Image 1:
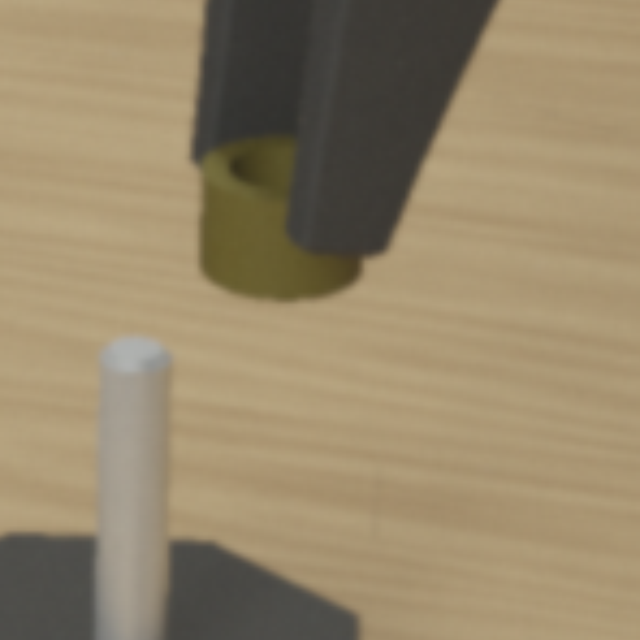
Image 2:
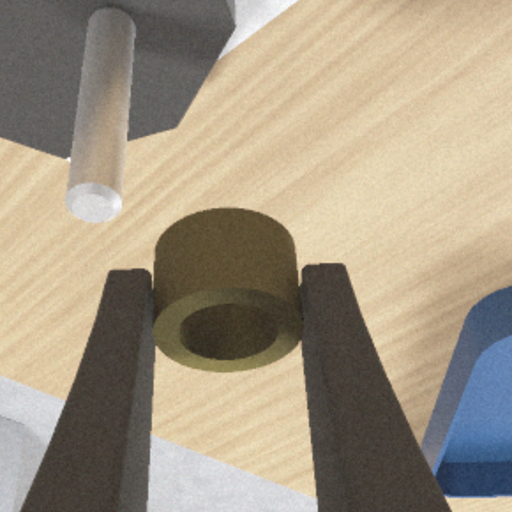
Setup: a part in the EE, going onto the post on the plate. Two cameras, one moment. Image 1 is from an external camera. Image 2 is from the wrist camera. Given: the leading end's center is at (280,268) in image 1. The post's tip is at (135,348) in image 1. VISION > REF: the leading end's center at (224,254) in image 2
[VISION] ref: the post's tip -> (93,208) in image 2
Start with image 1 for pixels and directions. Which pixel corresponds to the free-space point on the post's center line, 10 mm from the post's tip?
(136,287)
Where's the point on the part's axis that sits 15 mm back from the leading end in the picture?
(283,172)
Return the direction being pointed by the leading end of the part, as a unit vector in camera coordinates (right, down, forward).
[0.04, 0.92, 0.40]
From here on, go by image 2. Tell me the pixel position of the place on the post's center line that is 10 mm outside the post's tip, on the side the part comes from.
(88,248)
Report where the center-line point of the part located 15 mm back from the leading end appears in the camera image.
(228,329)
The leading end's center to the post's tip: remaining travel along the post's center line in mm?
21.2 mm
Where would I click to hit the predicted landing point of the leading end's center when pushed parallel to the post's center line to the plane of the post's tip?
(222,164)
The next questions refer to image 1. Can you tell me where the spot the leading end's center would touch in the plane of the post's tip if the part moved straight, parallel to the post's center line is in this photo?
(276,402)
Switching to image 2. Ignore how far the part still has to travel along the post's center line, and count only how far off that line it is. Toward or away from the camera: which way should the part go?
Away from the camera
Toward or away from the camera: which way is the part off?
Toward the camera
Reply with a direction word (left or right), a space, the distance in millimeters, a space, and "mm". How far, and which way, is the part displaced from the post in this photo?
right 23.7 mm
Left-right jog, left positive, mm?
23.7 mm
